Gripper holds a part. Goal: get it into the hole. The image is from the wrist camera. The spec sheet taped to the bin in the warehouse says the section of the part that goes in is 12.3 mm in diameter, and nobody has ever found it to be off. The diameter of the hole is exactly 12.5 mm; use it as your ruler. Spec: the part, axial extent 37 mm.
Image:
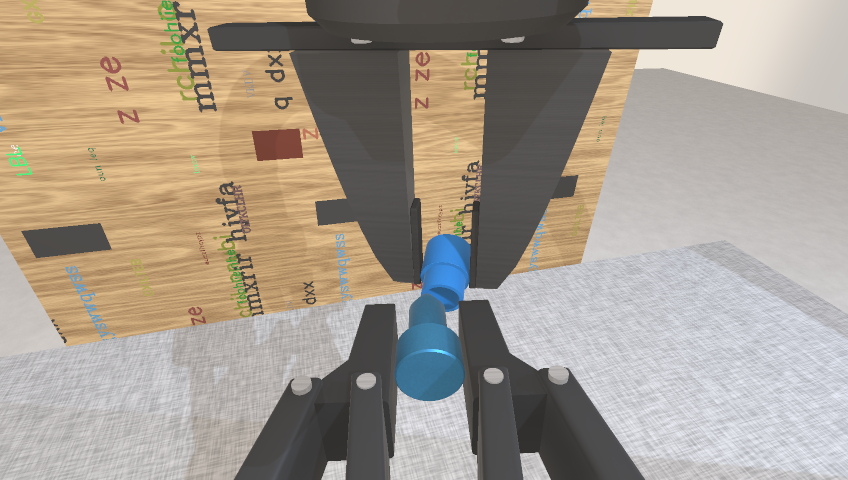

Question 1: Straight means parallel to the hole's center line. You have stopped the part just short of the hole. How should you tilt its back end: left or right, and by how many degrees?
Left, 8°
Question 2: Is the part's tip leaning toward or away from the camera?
It's leaning away from the camera.
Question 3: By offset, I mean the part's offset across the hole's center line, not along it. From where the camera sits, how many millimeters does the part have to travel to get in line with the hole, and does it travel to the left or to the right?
5.3 mm, to the right
